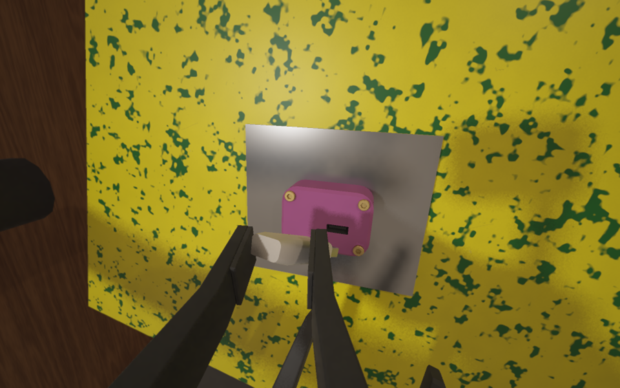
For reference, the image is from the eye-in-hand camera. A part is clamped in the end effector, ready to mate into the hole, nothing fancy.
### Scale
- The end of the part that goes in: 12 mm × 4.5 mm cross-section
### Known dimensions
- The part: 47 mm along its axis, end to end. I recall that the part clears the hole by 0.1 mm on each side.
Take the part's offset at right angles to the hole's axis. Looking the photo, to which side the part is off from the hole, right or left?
Left
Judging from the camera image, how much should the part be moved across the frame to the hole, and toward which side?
1 mm toward the right
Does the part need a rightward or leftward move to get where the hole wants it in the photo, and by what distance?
Rightward, 1 mm
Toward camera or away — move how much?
5 mm toward the camera.
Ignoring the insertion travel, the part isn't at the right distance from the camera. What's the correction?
Bring it closer to the camera.
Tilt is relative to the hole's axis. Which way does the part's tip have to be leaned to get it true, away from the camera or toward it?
Toward
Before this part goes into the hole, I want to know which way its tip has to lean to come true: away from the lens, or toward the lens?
Toward the lens
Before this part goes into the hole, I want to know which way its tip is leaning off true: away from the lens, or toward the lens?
Away from the lens
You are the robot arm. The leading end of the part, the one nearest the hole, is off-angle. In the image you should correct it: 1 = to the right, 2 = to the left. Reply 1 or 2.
2
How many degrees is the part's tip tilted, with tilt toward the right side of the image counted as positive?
26.7°
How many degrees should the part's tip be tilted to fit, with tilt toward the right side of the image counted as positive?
-26.7°
